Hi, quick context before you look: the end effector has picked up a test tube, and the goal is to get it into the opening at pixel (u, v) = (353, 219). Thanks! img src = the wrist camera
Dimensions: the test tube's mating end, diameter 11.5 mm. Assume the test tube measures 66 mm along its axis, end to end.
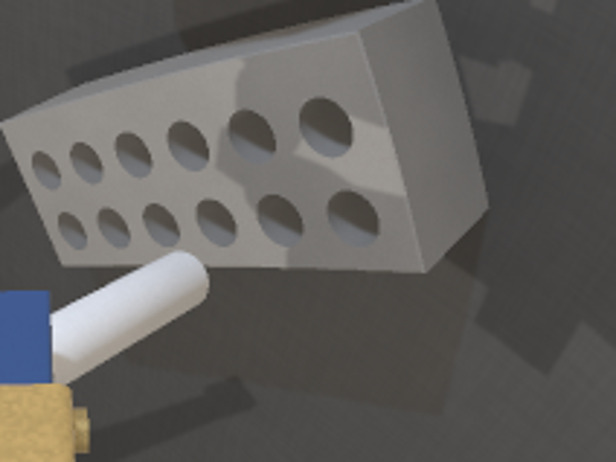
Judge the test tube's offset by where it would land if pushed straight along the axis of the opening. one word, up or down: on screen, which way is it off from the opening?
up
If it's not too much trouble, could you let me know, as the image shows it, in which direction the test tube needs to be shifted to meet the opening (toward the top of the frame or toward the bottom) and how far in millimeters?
Toward the bottom of the frame, 10.5 mm
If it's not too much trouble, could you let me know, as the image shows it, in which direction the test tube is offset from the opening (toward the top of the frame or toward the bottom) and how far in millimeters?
Toward the top of the frame, 10.5 mm
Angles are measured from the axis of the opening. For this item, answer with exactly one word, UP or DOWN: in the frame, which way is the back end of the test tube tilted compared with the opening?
UP
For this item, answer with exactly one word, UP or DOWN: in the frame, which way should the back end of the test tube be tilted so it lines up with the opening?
DOWN
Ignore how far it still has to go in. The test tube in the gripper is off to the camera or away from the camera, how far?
Away from the camera, 18.3 mm.
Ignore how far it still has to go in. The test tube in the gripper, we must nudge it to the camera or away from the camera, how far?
To the camera, 18.3 mm.
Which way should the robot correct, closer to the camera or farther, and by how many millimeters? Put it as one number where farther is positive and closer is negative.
-18.3 mm
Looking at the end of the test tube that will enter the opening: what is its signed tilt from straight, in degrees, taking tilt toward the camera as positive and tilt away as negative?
-11.3°
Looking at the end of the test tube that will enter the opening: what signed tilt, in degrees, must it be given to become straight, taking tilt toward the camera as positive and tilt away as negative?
11.3°
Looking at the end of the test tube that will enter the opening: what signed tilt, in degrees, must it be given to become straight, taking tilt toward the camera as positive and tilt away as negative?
11.3°
